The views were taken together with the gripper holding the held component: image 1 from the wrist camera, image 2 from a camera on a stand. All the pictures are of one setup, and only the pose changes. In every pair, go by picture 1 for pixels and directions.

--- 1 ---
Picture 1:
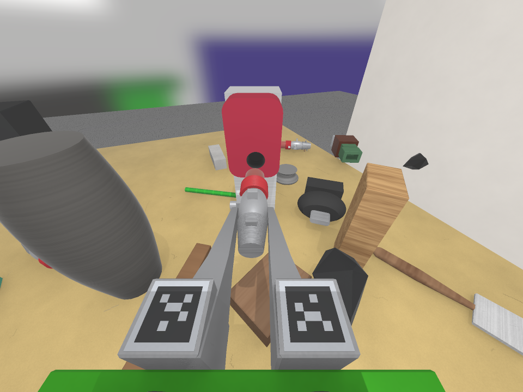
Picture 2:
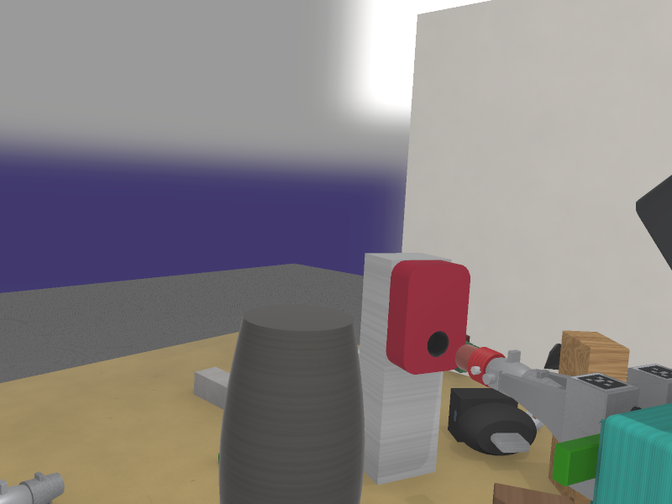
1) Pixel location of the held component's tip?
[254, 176]

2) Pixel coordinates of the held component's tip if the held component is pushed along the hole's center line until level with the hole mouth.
[255, 160]

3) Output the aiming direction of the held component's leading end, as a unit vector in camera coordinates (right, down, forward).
[0.00, -0.63, 0.78]

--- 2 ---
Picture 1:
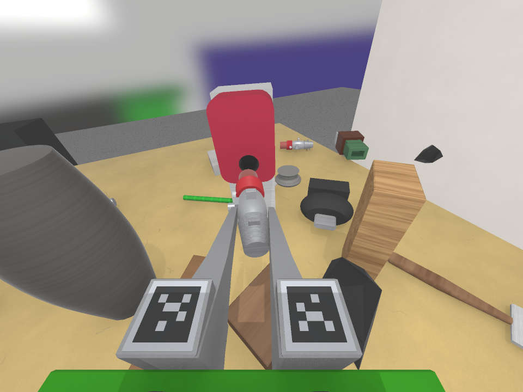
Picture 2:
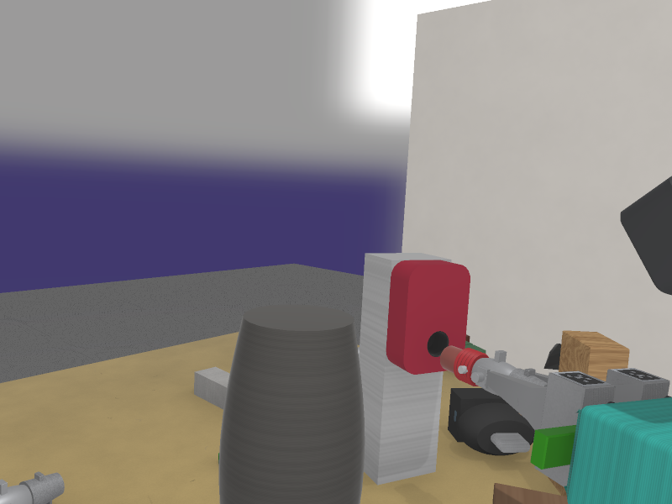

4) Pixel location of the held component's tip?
[248, 177]

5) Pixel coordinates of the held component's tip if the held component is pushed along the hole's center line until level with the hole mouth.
[248, 169]

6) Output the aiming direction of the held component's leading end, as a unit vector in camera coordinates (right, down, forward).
[-0.12, -0.61, 0.78]

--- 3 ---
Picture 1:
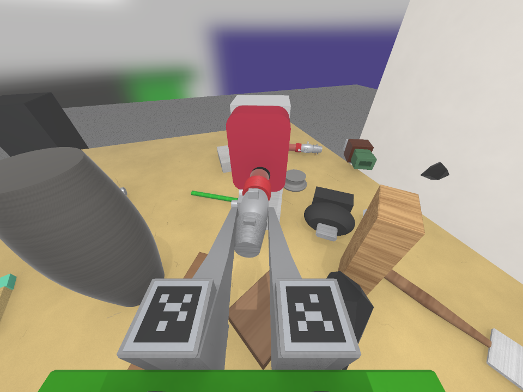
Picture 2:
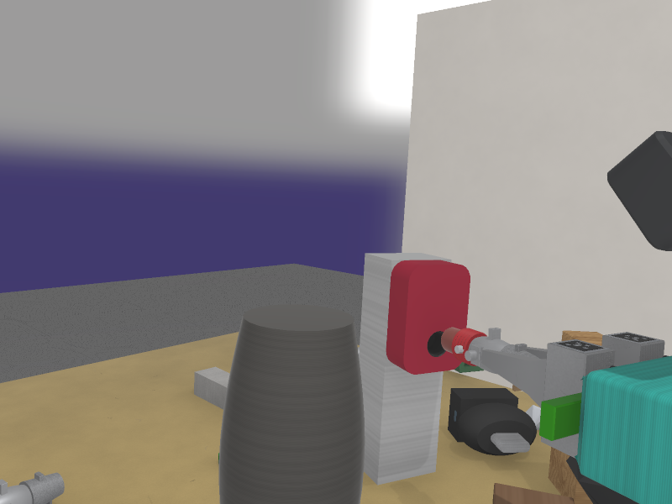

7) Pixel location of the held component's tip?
[259, 176]

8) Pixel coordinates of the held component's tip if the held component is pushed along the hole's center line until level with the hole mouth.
[260, 168]

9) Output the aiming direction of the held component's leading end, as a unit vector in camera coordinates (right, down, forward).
[0.08, -0.61, 0.78]

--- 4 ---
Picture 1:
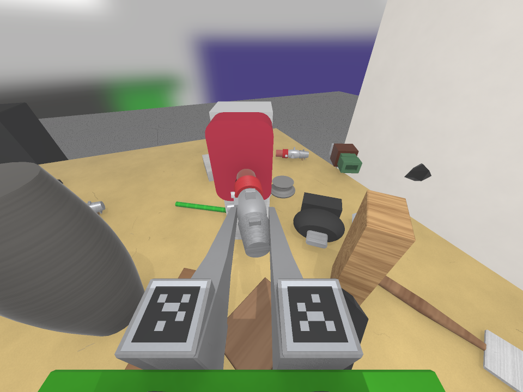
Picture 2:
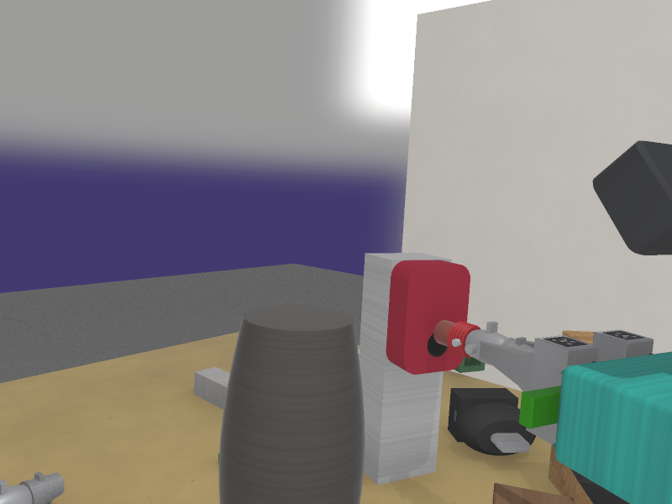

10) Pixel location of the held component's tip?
[246, 176]

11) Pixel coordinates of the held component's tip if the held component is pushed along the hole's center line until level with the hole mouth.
[246, 175]

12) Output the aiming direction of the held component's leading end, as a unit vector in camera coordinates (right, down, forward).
[-0.15, -0.62, 0.77]

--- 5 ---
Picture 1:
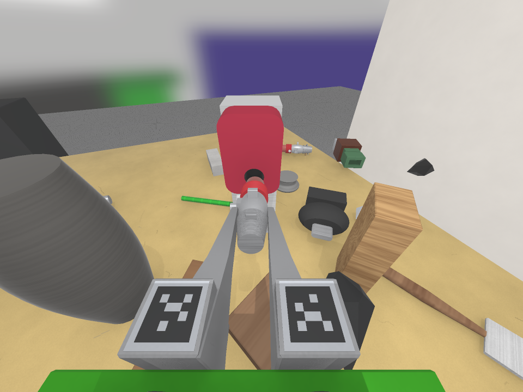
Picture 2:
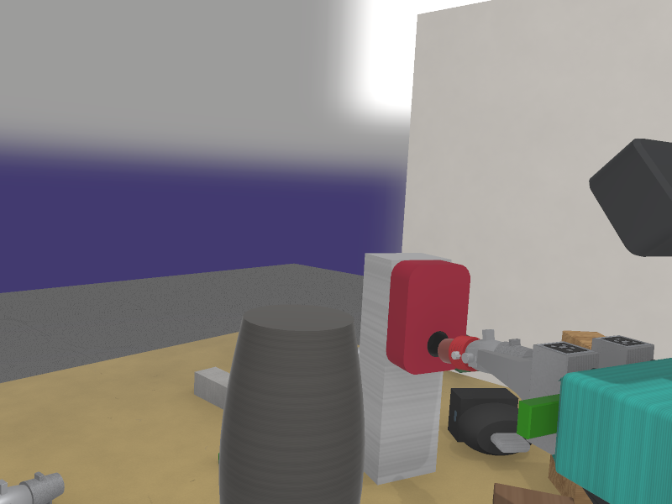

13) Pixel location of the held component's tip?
[255, 184]

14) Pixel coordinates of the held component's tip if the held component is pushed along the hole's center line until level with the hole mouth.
[255, 179]

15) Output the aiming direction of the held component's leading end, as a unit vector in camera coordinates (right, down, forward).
[0.00, -0.47, 0.88]

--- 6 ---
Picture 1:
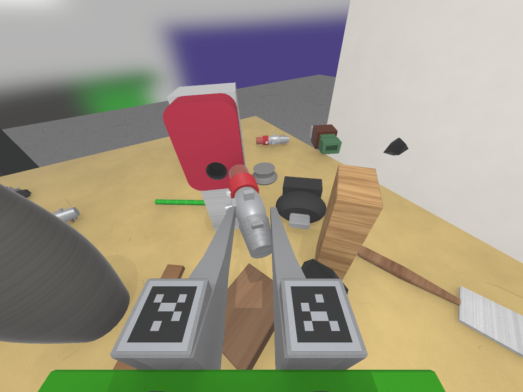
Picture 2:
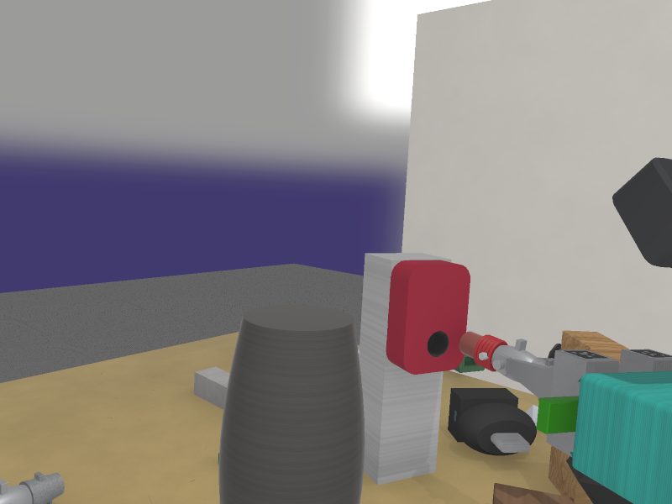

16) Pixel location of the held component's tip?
[238, 172]

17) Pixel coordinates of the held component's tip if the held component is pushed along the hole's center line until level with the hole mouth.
[238, 167]

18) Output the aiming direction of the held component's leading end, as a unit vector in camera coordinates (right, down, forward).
[-0.27, -0.69, 0.67]
